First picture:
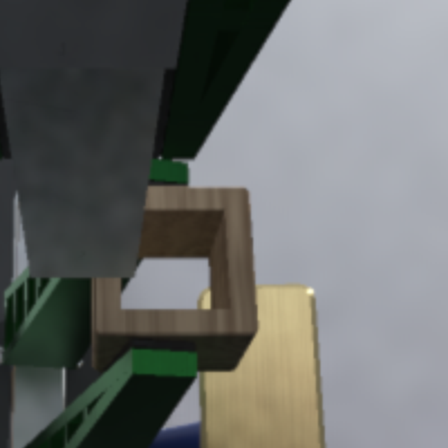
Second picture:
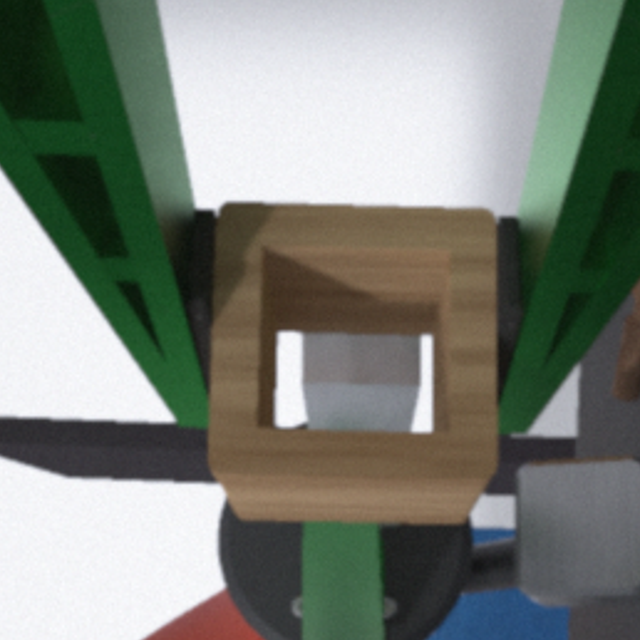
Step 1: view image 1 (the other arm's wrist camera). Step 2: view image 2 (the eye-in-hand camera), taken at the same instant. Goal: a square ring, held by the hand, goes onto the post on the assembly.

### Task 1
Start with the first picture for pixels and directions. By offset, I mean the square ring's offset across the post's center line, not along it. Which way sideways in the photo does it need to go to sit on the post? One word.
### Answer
left

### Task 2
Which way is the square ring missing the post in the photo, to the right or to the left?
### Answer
It's missing it to the right.

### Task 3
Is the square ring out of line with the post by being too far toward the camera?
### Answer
No

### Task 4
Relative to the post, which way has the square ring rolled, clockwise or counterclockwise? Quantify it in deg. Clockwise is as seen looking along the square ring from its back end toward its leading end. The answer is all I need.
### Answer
0 degrees

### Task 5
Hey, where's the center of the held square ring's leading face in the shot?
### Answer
(174,258)

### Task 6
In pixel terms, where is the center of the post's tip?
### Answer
(82,230)

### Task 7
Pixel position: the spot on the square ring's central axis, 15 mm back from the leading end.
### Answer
(165,294)

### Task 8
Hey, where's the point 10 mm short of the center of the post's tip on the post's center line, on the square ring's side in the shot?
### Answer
(82,259)

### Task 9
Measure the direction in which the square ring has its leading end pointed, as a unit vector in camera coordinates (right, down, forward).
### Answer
[0.00, -0.34, -0.94]

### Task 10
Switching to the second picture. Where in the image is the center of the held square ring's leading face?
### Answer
(354,408)

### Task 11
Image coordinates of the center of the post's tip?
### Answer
(362,326)

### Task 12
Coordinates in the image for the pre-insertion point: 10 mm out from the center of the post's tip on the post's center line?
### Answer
(363,289)

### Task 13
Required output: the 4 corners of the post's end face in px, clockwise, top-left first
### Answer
(303,268), (422,271), (421,385), (300,382)

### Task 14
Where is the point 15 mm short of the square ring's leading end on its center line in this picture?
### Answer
(354,355)

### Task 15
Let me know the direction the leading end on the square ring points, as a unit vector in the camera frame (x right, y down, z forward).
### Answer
[-0.03, 0.14, 0.99]

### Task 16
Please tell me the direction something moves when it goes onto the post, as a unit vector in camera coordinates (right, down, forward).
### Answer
[-0.03, 0.14, 0.99]

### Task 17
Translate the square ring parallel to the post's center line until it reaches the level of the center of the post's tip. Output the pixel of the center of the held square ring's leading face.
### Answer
(354,439)

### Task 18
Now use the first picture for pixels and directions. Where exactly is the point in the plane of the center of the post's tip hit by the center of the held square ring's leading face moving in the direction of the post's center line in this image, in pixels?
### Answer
(181,225)

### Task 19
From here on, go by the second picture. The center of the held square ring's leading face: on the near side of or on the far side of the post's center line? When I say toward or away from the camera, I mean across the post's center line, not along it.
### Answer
Near side

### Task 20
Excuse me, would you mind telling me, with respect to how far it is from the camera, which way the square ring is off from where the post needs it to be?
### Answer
Too near the camera
